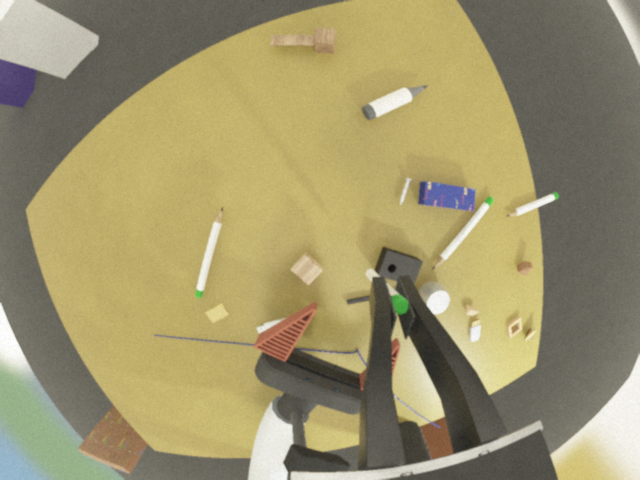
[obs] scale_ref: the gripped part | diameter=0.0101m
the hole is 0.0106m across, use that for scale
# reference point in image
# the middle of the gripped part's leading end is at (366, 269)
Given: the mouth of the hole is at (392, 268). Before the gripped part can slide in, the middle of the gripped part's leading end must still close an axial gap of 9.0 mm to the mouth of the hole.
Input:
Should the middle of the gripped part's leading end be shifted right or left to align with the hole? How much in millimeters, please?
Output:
31.4 mm right

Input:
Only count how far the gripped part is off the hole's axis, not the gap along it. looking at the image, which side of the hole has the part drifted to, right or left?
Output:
left

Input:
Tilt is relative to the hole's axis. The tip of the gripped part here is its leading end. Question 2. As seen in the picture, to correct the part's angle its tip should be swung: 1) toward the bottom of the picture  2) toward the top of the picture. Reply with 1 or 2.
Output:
2

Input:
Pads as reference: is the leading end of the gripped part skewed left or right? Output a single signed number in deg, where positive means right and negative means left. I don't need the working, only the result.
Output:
0

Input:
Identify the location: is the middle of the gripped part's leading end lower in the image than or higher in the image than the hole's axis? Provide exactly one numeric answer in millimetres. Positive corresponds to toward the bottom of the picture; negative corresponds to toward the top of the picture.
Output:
-1.6
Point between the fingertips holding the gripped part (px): (388, 288)
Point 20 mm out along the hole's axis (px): (396, 273)
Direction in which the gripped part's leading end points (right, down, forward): [0.01, -0.06, 1.00]
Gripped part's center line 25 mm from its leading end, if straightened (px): (370, 277)
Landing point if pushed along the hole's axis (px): (365, 267)
